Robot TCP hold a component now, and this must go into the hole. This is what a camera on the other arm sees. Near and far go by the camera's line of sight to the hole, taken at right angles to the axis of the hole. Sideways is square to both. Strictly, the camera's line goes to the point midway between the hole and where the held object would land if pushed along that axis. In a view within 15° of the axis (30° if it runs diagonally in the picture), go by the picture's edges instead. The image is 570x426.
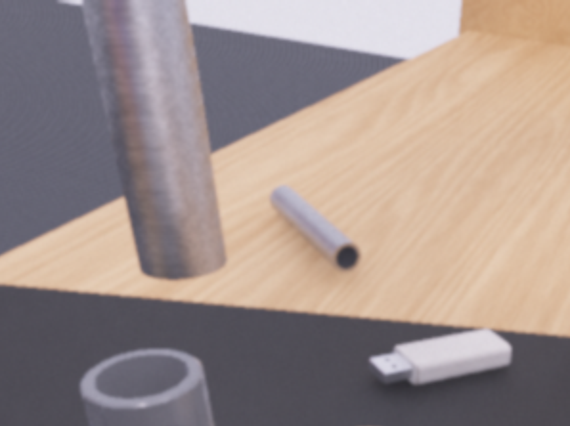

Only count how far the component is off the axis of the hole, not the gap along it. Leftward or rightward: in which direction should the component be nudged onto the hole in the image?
Leftward

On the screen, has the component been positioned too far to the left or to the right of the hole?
It has been positioned too far to the right.
